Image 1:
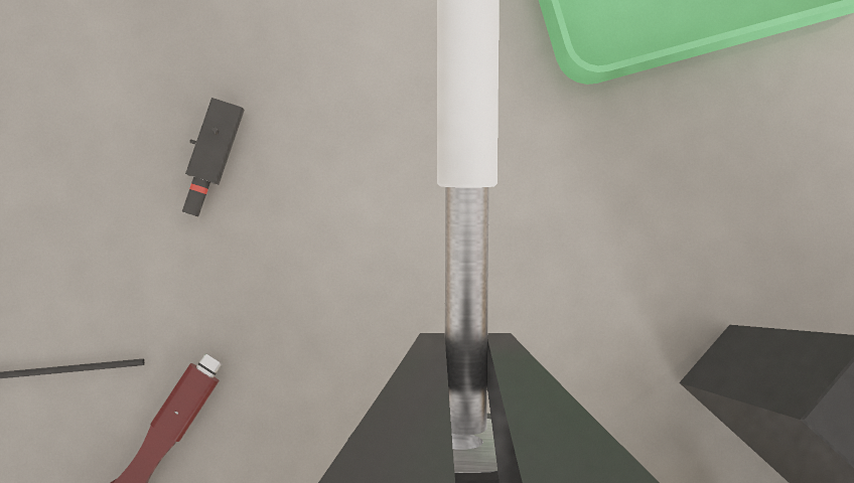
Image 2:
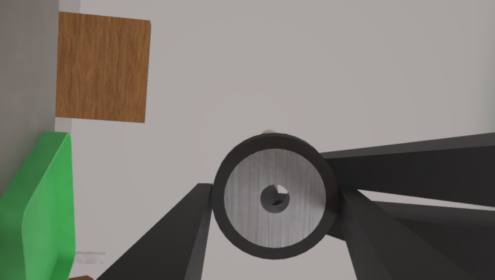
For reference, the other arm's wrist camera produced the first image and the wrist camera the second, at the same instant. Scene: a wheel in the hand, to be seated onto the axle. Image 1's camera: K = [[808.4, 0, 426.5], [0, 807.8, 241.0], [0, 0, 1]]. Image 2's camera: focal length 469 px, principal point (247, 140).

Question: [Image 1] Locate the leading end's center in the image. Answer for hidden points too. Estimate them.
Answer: (457, 440)

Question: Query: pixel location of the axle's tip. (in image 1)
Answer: (465, 427)

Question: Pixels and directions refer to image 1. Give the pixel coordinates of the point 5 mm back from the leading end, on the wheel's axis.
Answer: (456, 464)

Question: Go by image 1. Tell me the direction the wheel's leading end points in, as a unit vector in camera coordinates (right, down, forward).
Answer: [0.04, -1.00, -0.08]

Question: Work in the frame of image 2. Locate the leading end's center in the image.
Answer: (273, 191)

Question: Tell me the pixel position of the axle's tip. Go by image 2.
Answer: (266, 194)

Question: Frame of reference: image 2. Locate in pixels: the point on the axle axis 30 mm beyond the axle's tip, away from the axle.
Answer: (265, 220)

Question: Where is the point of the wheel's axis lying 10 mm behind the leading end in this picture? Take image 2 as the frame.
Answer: (274, 198)

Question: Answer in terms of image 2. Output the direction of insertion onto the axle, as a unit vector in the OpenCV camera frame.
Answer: [0.05, -0.17, 0.98]

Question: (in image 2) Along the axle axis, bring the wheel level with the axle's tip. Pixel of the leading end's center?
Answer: (273, 190)

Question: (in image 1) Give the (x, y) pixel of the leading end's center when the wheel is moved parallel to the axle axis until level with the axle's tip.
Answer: (457, 431)

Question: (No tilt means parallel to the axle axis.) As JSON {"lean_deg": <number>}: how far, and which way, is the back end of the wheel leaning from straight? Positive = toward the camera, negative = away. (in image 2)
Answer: {"lean_deg": 2}

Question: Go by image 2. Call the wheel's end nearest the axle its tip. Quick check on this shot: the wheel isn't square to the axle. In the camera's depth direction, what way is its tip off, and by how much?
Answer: Away from the camera, 2°

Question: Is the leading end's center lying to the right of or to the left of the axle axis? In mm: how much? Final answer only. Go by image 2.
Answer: Right, 2.6 mm

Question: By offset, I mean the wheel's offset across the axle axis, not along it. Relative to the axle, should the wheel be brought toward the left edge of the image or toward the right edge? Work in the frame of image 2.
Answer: It should be brought toward the left edge.

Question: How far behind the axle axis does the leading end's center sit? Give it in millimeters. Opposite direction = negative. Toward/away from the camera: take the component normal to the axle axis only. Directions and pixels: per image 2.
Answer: -1.7

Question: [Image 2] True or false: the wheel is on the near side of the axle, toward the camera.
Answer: True

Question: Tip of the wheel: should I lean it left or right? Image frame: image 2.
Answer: Right.

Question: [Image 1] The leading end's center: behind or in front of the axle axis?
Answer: In front

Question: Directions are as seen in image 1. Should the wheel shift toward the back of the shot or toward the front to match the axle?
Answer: Toward the back
